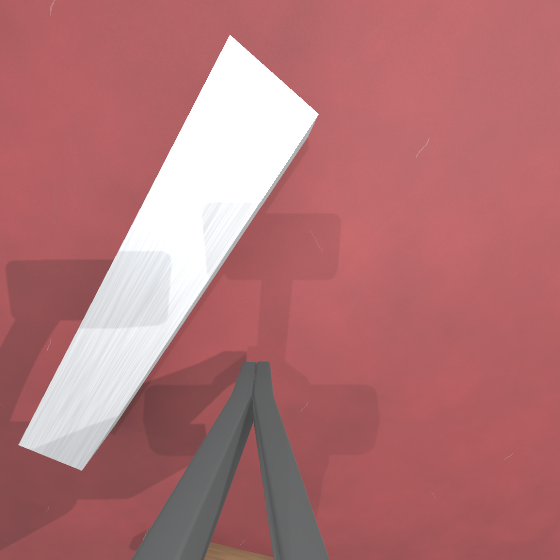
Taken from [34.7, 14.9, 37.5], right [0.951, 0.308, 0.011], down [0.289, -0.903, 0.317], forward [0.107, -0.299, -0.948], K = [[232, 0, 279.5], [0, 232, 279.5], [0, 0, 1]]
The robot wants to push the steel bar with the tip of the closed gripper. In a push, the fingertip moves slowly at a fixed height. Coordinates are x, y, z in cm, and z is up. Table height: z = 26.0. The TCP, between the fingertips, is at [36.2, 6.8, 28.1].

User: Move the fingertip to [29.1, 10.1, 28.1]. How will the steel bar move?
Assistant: It slides, and turns counterclockwise by about 25° (seen from above).

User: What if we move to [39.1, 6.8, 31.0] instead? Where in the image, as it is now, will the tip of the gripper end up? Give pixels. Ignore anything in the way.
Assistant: [320, 445]
